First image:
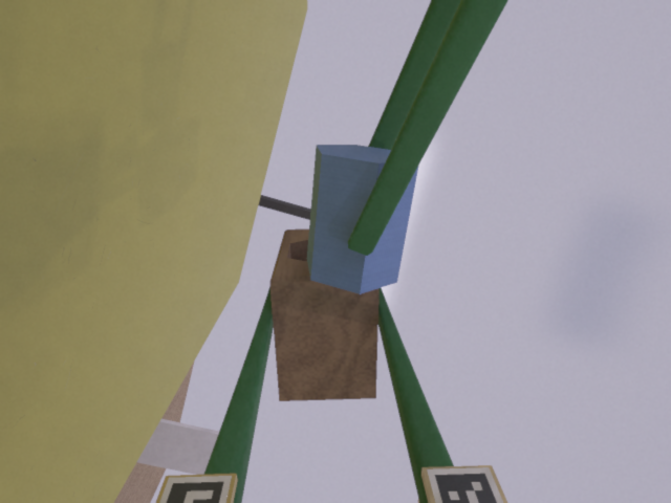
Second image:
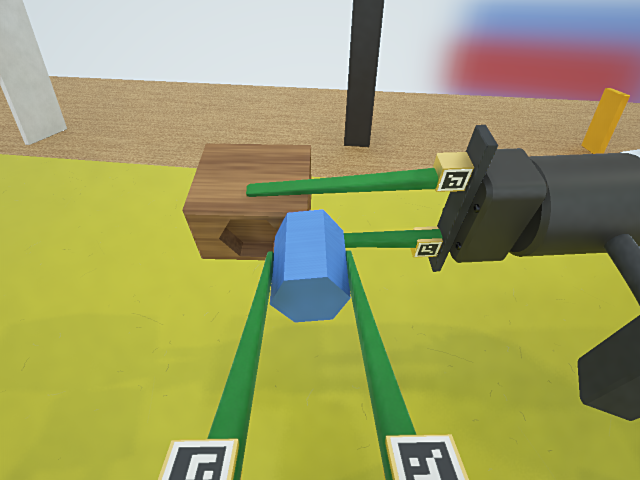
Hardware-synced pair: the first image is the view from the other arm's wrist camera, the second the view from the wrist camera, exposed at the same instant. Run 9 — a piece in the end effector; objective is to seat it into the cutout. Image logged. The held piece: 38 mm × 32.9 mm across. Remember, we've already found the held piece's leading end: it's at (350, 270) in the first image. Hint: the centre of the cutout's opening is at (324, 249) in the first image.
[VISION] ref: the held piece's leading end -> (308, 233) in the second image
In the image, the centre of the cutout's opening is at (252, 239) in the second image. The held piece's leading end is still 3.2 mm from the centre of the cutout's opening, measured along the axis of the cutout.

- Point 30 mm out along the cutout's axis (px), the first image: (322, 186)
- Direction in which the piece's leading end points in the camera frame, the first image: [-0.10, 0.92, 0.39]
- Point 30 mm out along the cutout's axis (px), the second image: (244, 283)
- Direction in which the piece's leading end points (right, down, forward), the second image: [-0.02, -0.69, 0.72]
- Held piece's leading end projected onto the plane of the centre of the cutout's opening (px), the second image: (309, 229)
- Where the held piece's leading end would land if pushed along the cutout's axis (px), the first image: (350, 277)

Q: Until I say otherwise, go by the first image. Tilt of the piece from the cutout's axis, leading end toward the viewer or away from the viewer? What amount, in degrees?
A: 3 degrees away

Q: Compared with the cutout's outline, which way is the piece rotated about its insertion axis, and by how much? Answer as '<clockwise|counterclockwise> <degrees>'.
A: counterclockwise 6

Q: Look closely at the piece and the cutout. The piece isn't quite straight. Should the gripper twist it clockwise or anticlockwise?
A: clockwise

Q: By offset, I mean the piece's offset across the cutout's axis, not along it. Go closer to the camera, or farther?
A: Farther.

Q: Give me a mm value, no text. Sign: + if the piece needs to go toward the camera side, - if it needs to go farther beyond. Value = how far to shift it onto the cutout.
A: -32.8

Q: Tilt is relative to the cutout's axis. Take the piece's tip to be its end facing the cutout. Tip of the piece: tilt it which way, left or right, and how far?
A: 7° to the right

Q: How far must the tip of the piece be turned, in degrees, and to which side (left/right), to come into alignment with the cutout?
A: 7 degrees, right

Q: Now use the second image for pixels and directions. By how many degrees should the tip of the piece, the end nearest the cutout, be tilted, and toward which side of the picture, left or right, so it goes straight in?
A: 2° to the right

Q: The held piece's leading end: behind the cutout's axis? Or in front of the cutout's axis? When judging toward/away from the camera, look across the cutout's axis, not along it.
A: In front

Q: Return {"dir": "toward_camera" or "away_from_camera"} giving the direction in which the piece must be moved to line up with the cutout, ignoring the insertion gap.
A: {"dir": "away_from_camera"}
